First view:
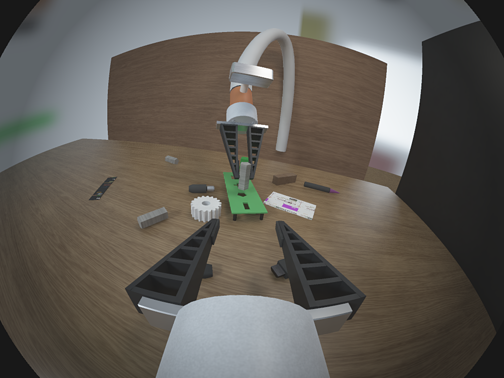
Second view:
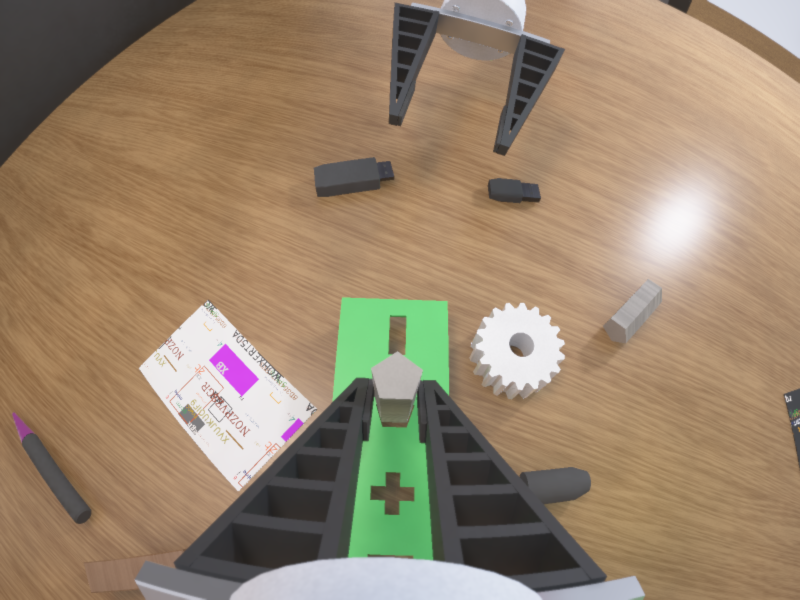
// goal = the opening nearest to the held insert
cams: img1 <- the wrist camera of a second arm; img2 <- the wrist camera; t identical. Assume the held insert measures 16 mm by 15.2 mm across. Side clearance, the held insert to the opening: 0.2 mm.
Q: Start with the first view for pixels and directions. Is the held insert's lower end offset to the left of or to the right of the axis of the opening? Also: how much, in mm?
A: 0.1 mm right
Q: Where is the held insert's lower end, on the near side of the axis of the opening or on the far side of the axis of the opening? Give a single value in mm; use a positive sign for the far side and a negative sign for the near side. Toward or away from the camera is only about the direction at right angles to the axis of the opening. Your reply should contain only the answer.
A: +0.1
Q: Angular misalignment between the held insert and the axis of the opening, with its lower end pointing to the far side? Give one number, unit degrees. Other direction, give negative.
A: 0
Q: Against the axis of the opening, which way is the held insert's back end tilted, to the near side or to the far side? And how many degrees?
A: 0°
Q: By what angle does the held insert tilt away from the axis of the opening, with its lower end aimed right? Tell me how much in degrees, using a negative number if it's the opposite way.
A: +1
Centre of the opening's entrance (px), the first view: (242, 194)
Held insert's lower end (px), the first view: (242, 188)
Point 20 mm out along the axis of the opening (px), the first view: (243, 182)
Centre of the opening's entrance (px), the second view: (394, 410)
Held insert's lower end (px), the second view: (394, 405)
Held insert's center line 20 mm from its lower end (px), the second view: (395, 393)
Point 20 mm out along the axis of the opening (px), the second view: (395, 399)
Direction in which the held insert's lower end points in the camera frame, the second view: [-0.04, 0.44, 0.90]
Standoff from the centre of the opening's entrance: 10.8 mm
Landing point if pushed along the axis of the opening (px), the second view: (394, 411)
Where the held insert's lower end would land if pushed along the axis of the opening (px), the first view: (242, 194)
